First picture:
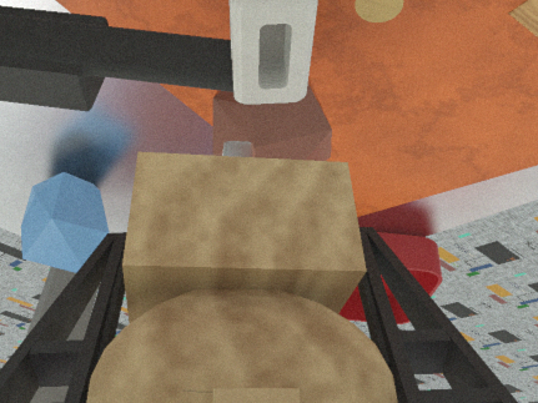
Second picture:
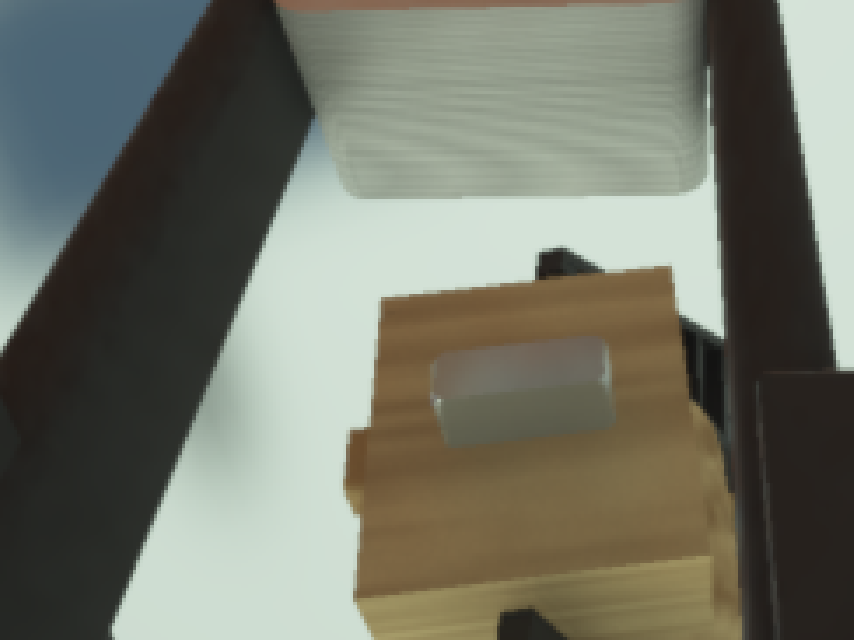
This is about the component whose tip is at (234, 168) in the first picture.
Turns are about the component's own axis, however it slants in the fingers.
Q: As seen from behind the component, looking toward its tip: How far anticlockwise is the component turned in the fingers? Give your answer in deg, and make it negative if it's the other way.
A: -7

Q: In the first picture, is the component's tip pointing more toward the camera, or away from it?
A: Away
